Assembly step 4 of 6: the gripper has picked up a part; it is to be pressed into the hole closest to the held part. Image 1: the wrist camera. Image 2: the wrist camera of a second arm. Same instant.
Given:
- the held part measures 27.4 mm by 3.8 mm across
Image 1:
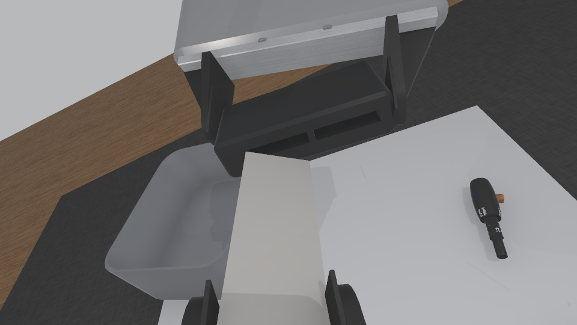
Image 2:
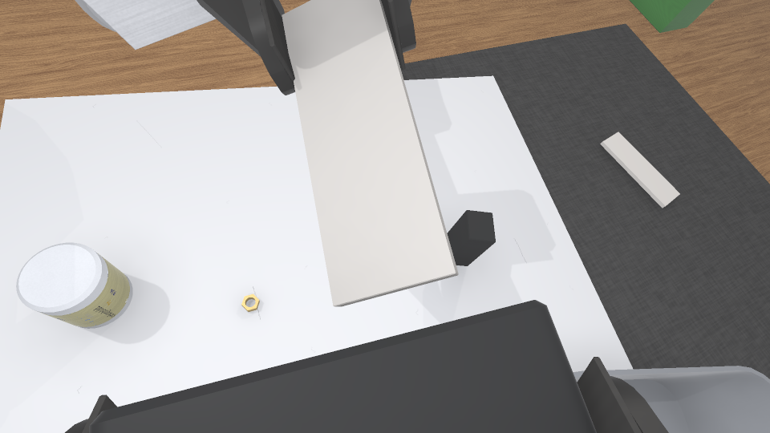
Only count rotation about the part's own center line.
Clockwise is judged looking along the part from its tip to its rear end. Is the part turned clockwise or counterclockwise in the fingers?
counterclockwise
